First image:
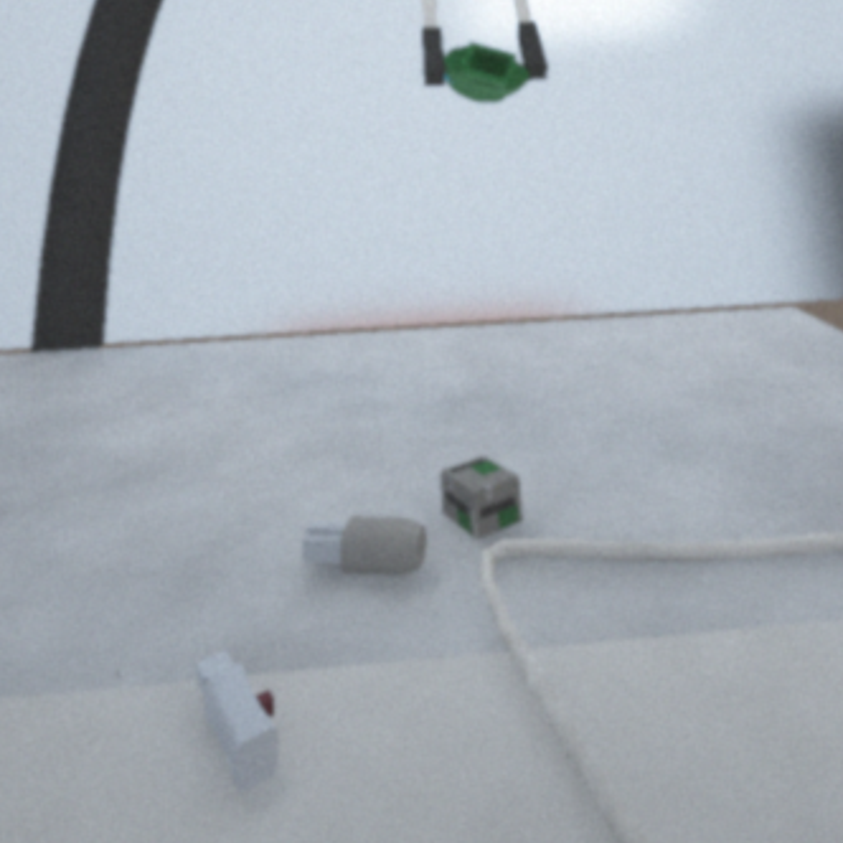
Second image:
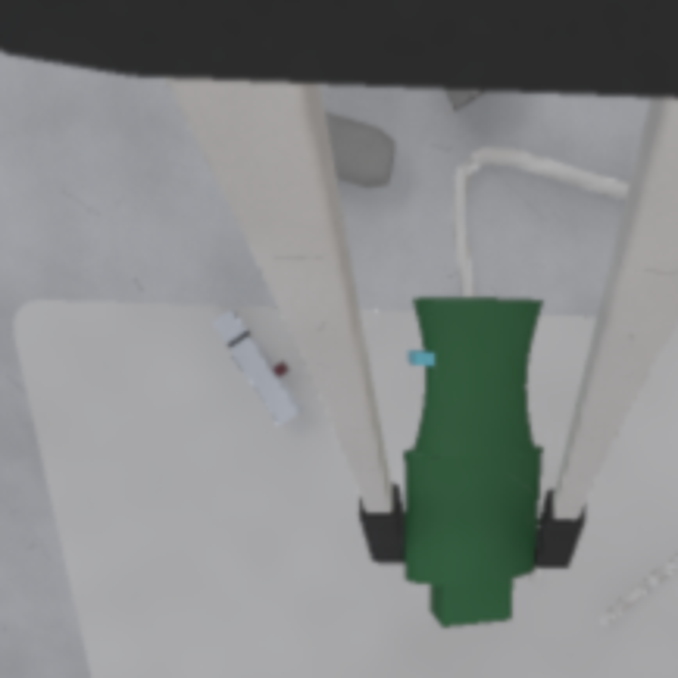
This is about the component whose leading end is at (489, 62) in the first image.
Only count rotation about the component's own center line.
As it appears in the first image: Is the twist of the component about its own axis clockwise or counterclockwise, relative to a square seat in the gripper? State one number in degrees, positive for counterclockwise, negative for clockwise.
-19.1
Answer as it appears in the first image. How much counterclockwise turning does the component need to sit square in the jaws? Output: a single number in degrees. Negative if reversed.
19.1
